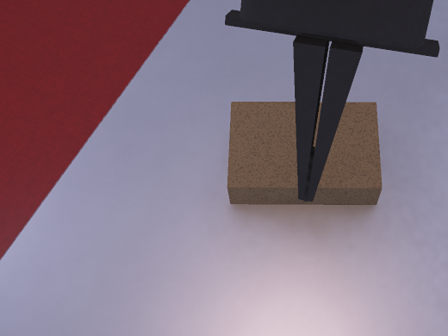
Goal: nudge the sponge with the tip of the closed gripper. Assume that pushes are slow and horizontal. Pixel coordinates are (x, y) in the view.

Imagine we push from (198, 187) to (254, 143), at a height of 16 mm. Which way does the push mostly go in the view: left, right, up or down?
right

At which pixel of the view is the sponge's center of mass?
(303, 153)

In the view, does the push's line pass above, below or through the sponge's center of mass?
Above it

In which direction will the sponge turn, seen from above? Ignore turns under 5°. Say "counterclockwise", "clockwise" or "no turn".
clockwise
